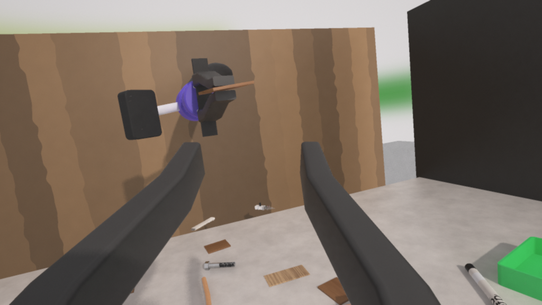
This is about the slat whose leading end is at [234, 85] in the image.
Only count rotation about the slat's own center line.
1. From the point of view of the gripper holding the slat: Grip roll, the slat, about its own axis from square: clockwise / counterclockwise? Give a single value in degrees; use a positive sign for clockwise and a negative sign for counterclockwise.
7

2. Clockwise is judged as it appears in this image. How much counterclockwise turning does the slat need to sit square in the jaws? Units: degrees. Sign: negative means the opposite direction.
-7

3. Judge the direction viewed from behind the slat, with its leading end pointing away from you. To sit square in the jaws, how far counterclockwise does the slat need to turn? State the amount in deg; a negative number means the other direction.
7

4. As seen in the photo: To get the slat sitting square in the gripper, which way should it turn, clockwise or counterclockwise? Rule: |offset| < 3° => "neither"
Clockwise
